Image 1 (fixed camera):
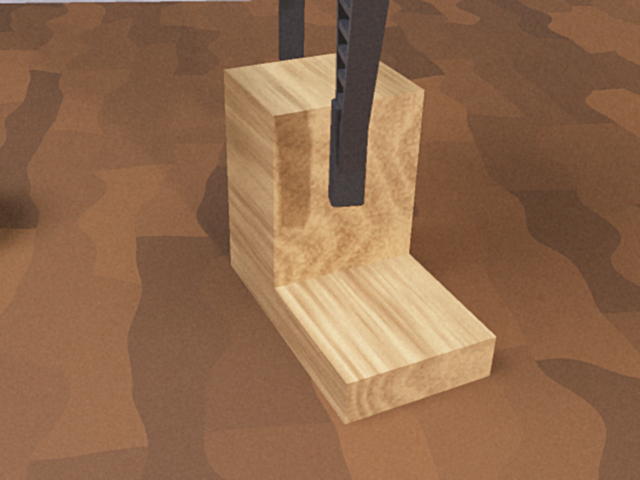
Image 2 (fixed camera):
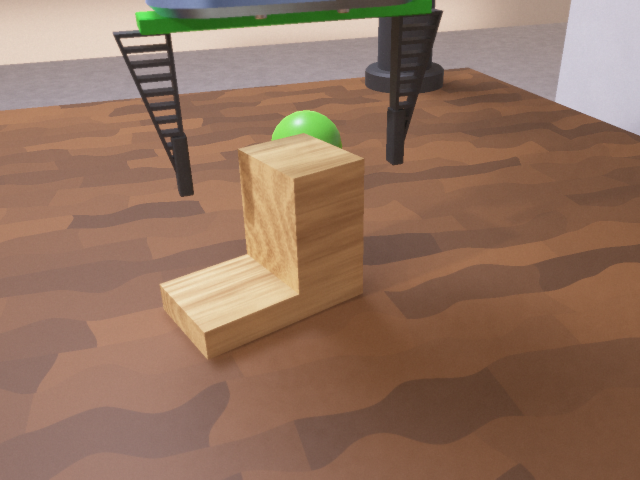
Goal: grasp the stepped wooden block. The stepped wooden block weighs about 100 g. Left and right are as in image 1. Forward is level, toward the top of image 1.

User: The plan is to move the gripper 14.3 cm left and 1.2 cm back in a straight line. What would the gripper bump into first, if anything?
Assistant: Nothing
